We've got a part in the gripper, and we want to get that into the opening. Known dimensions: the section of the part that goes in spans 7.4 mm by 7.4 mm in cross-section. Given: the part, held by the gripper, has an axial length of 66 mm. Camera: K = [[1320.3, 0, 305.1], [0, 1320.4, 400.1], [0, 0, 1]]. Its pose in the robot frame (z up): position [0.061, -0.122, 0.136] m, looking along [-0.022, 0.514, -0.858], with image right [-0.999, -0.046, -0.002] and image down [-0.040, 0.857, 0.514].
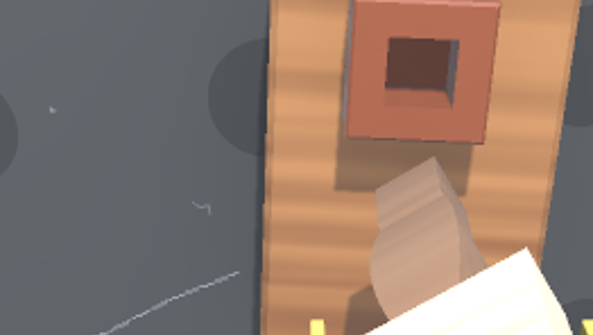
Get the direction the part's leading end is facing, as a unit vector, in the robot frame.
[-0.03, 0.04, -1.00]
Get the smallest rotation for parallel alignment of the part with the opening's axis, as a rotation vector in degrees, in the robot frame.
[-2, -1, 0]
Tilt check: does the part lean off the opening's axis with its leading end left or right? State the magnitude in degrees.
right, 1°
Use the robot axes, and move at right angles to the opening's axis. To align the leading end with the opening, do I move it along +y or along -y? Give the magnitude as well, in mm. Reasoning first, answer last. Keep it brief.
Move right ≈ 3.0 mm, along [-0.96, -0.29, 0.00]
Move farther from the camera ≈ -11.1 mm, along [-0.29, 0.96, 0.00]
y: 3.0 × -0.29 + -11.1 × 0.96 = -11.5 mm
Final answer: -y, 11.5 mm
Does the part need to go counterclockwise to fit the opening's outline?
No
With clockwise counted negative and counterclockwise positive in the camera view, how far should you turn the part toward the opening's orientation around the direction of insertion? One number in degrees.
-34°
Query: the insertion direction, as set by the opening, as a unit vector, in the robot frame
[0.00, 0.00, -1.00]
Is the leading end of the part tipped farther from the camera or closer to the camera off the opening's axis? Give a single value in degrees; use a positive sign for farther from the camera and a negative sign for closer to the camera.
2
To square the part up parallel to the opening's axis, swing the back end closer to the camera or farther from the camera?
farther
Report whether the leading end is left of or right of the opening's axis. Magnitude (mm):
left, 3.0 mm
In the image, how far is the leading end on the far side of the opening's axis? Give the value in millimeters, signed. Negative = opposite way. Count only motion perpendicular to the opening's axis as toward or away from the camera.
11.1
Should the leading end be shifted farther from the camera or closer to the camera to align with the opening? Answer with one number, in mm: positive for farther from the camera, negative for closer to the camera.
-11.1
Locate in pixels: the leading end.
x=421, y=199
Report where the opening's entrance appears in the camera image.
x=421, y=73
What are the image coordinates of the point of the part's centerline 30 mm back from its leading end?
x=437, y=312
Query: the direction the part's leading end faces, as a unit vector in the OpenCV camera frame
[0.03, -0.48, 0.88]
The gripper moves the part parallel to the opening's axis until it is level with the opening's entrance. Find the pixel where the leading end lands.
x=415, y=169
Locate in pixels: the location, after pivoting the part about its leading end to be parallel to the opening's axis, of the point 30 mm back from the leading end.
x=444, y=323
